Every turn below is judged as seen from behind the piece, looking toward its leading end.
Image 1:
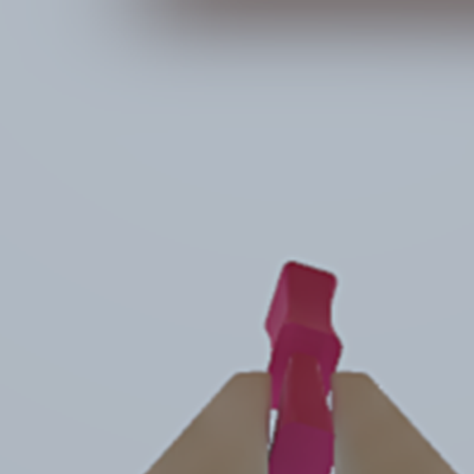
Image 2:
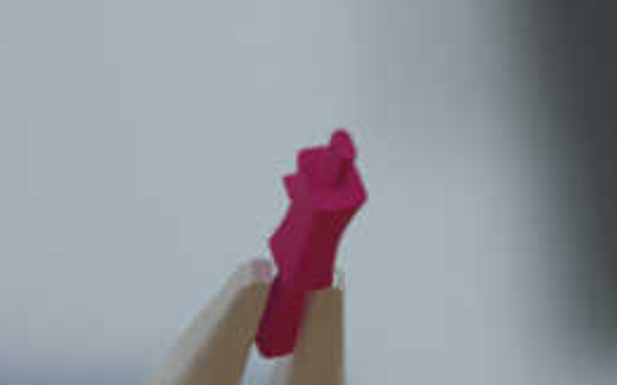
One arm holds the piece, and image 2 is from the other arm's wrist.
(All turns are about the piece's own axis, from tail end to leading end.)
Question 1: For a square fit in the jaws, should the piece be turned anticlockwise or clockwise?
Anticlockwise
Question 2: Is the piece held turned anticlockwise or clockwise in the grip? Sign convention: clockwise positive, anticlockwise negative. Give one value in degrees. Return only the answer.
+17
